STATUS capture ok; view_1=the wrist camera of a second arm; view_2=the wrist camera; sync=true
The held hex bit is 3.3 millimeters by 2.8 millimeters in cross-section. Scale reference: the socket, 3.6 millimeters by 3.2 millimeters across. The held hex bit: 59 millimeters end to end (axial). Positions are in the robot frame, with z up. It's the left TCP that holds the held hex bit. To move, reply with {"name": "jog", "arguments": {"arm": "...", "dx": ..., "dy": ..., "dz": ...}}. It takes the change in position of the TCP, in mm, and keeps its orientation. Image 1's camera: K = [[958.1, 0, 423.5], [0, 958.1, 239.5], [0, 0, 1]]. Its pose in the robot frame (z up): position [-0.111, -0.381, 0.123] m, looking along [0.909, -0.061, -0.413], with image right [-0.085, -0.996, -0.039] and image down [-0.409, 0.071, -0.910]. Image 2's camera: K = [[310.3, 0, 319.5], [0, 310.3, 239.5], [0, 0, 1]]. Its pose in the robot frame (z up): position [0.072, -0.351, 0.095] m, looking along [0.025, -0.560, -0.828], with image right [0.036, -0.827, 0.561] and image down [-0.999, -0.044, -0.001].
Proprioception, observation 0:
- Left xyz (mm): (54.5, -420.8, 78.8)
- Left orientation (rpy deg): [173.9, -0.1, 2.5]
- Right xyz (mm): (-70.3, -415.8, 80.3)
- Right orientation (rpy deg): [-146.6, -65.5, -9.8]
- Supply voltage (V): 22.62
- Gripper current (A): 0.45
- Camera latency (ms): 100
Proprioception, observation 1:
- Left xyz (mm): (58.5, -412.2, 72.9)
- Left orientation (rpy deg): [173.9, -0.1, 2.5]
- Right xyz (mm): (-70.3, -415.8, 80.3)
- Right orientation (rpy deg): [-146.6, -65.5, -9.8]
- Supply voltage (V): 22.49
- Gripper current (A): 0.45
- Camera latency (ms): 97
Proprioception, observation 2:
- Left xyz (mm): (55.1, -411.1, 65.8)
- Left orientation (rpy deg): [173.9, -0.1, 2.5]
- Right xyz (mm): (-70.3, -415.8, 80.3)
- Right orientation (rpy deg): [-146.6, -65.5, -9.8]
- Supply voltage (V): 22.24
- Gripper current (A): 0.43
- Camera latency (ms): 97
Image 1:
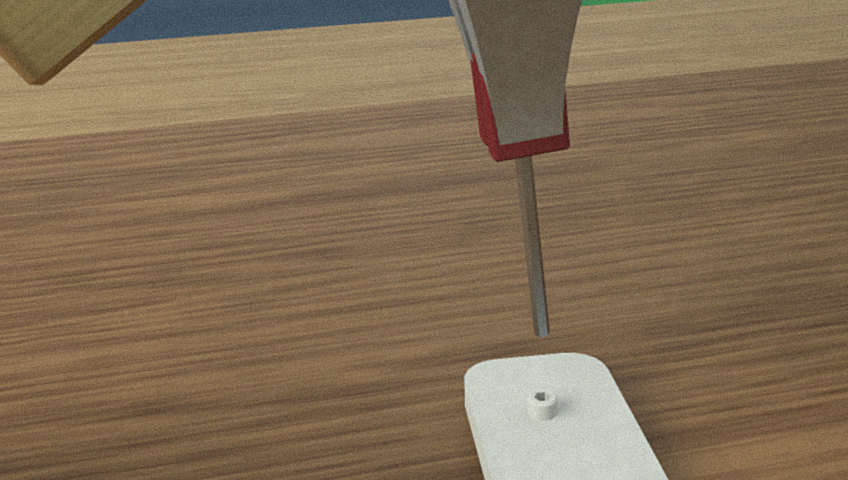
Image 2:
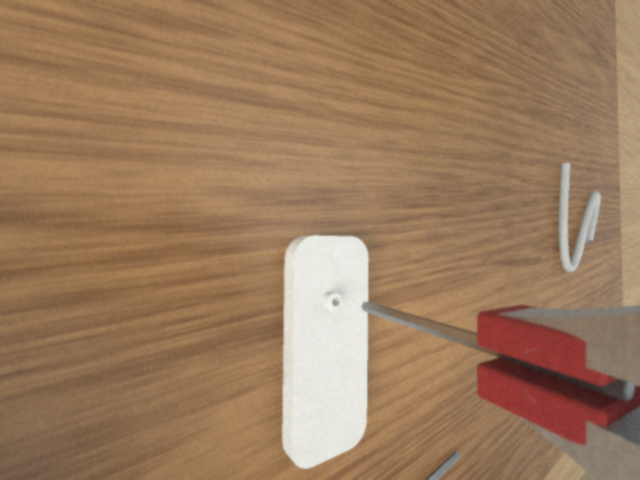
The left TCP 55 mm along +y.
{"name": "jog", "arguments": {"arm": "left", "dx": 0.0, "dy": 55.0, "dz": 0.0}}

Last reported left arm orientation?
[173.9, -0.1, 2.5]
